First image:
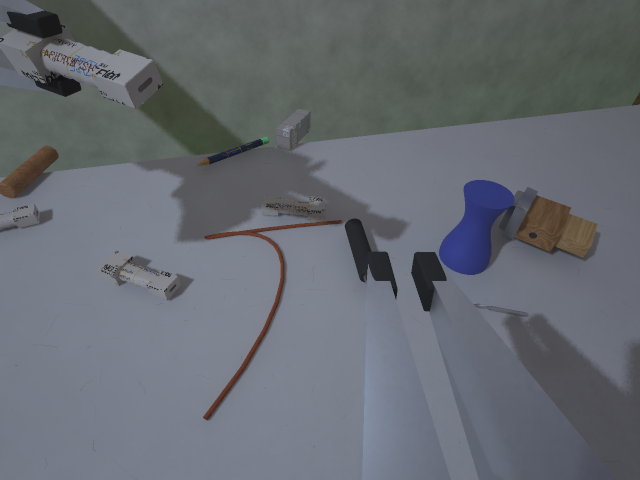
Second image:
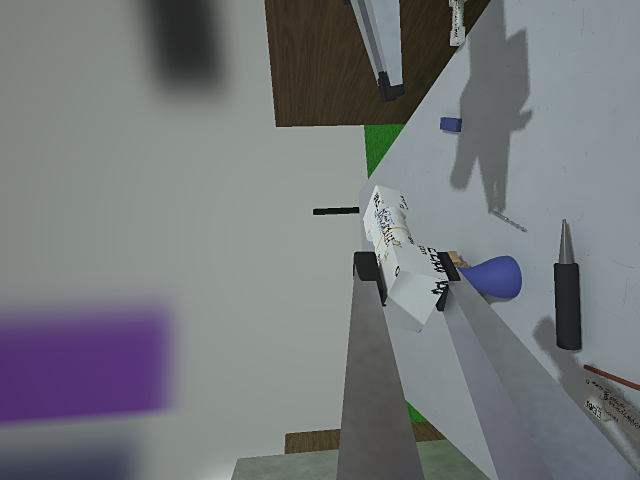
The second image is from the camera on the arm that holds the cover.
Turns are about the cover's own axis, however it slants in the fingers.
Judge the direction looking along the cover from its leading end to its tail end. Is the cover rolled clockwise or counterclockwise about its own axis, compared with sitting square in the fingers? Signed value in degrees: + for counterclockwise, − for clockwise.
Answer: 14

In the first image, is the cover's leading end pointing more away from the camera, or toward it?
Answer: Toward
